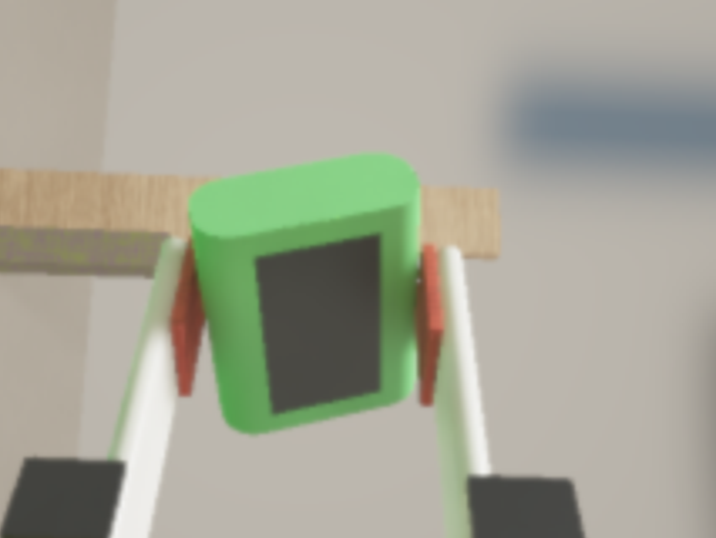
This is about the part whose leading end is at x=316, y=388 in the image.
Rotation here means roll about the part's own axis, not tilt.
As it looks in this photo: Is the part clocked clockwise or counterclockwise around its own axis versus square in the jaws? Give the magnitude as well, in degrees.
counterclockwise, 16°
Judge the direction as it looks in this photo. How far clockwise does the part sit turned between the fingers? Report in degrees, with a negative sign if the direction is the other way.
-16
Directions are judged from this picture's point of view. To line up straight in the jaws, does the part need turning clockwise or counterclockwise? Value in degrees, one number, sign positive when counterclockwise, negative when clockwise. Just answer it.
-16
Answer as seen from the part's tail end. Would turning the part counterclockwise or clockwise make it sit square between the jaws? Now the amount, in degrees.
clockwise, 16°
